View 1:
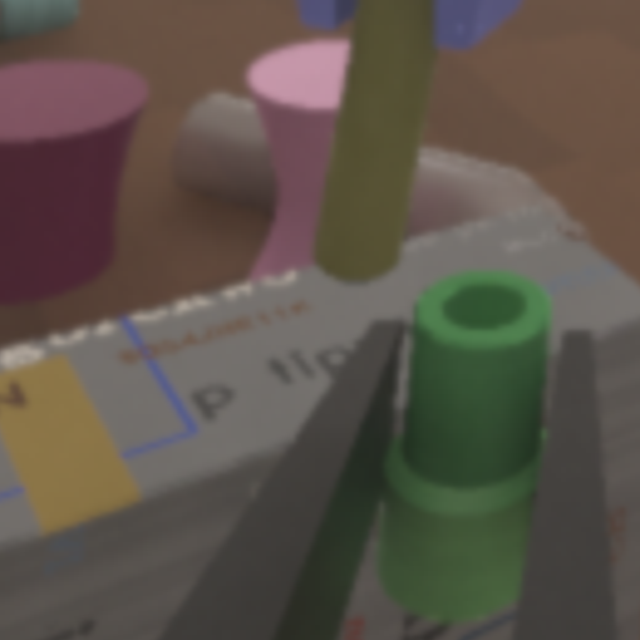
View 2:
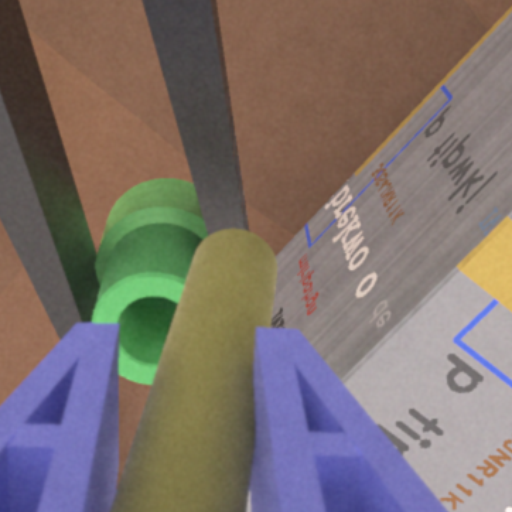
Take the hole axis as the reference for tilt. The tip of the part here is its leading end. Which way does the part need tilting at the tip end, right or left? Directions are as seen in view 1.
Right

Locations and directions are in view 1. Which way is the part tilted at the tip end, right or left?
Left

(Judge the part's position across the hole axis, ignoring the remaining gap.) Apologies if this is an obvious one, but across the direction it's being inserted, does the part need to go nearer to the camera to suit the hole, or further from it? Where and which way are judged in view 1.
further

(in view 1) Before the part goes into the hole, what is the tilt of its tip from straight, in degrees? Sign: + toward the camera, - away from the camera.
-3°

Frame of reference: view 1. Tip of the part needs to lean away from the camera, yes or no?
No

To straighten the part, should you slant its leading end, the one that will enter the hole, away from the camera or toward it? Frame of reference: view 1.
toward

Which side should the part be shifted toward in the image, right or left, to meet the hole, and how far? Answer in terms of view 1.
Right, 13 mm

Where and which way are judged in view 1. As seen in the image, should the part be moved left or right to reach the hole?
Right
